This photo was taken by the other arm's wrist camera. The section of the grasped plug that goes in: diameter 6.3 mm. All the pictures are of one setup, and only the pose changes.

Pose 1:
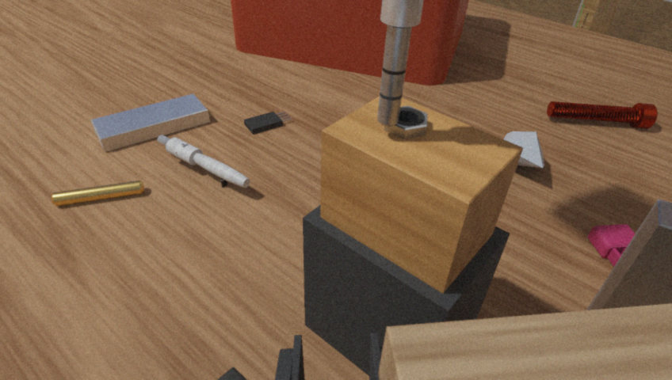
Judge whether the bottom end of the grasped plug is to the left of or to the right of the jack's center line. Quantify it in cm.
left, 0.55 cm
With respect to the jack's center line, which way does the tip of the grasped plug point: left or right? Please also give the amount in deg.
left, 0.2 degrees
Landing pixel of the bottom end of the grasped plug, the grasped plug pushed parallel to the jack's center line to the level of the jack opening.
(387,125)

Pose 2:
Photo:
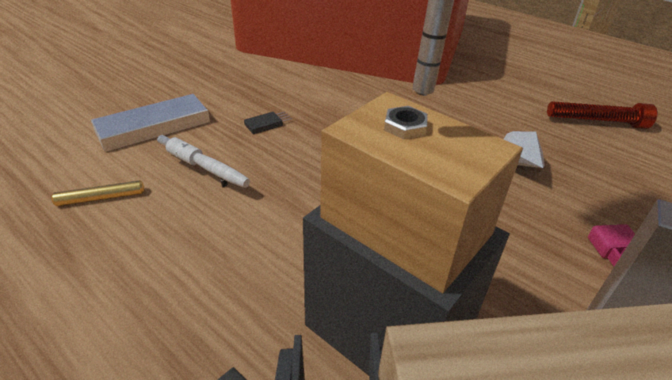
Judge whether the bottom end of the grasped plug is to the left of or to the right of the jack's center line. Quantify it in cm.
right, 0.35 cm
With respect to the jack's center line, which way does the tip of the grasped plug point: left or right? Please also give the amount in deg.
left, 1.6 degrees
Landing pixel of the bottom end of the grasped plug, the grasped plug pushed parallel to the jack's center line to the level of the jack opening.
(417,121)

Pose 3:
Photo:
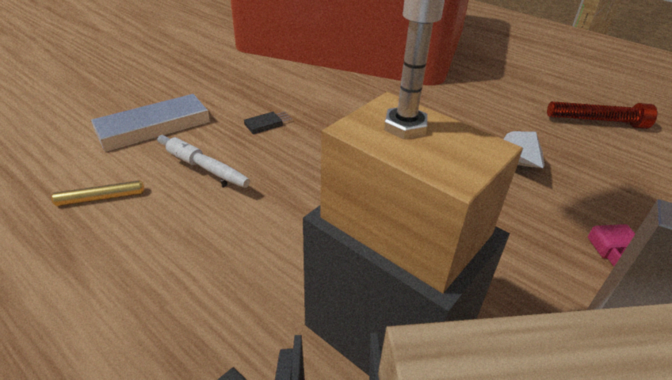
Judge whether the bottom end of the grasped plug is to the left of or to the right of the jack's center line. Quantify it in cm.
0.00 cm
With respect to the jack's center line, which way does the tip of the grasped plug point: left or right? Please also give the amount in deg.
0.0 degrees
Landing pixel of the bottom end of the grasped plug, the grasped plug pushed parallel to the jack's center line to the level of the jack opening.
(406,116)
